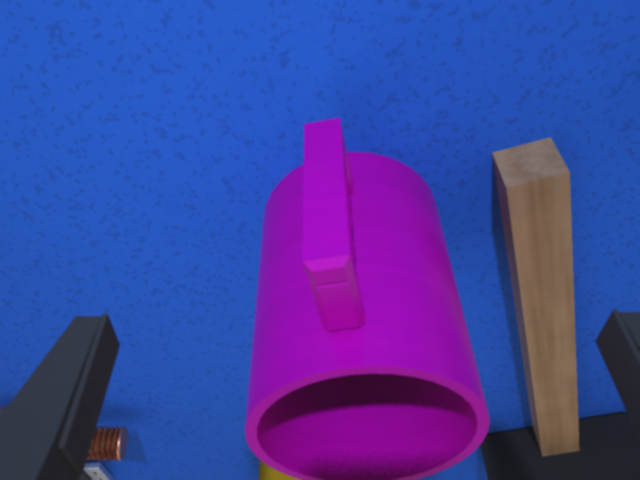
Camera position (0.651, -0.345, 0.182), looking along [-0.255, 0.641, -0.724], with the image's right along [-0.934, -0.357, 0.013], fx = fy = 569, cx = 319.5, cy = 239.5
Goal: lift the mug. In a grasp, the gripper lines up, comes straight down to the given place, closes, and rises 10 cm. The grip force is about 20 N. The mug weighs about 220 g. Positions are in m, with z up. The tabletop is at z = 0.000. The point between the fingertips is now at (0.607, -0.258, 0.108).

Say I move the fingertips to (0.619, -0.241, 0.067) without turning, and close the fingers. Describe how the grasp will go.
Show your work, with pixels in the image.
Open fingertips: (98, 238) and (472, 236)
Their height above the table: 0.067 m
Way in: clear.
The fingers overlap it by 0.018 m from their tips.
Width at the pads: 0.016 m
Once gripped, the pads press on it head-on.
Weight: about 220 g
Center of mass: (353, 287), 0.050 m horizontally from the middle of where it's gripped
The pads can hold that.
Answer: It's held firmly, and lifts cleanly.

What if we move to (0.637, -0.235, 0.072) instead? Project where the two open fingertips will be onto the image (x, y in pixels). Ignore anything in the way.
(22, 249) and (407, 246)

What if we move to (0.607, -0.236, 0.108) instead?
(102, 382) and (541, 378)
